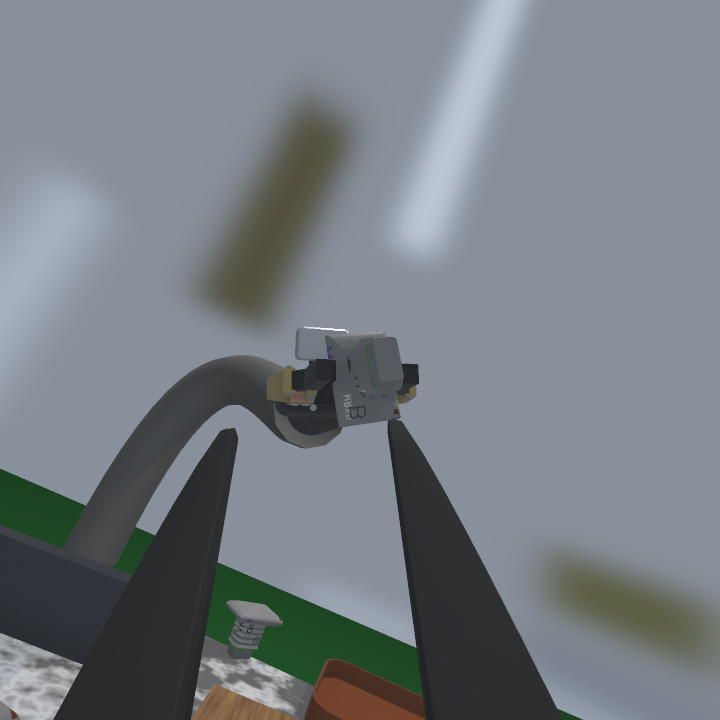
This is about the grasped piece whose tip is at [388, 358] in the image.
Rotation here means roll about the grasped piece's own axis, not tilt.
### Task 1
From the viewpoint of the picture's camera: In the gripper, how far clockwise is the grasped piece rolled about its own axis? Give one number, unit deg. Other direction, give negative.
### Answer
-9

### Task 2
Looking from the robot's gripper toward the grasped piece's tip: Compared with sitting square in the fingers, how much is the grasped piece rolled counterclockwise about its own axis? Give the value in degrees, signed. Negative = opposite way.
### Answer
-9

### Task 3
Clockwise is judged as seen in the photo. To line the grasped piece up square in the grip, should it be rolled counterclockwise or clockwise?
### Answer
clockwise
